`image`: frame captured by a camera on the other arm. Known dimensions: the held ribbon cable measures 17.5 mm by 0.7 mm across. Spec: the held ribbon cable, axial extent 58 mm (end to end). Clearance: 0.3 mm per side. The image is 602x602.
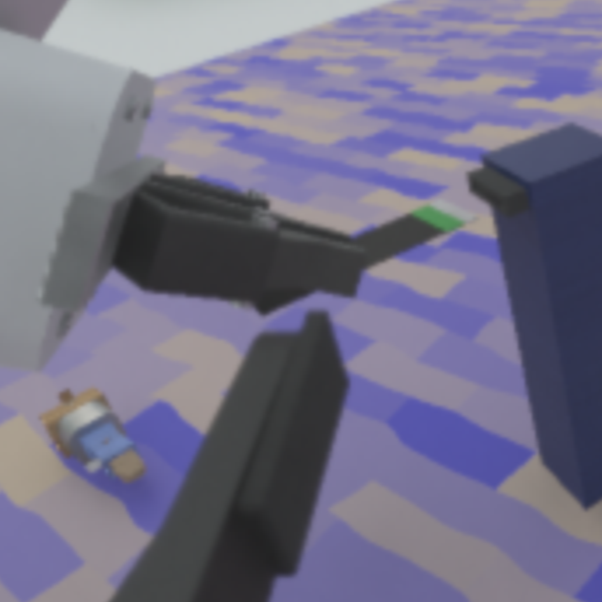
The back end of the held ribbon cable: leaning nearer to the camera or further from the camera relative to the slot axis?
nearer
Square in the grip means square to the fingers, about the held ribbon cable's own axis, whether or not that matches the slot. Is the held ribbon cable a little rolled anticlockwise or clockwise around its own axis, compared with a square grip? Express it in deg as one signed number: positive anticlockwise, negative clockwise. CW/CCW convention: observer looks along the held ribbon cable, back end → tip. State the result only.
-16
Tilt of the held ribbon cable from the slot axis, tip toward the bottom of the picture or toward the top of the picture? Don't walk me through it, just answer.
up
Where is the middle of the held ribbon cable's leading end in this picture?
x=459, y=208
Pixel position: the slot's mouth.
x=486, y=194
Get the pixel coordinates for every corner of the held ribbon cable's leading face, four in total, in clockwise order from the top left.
x=441, y=199, x=478, y=216, x=478, y=219, x=441, y=201
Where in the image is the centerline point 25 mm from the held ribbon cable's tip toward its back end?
x=376, y=245
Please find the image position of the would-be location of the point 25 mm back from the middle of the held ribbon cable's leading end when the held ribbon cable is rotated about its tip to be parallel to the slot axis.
x=370, y=242
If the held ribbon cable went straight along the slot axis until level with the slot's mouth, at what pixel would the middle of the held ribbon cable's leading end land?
x=487, y=198
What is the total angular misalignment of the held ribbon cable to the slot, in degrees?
9
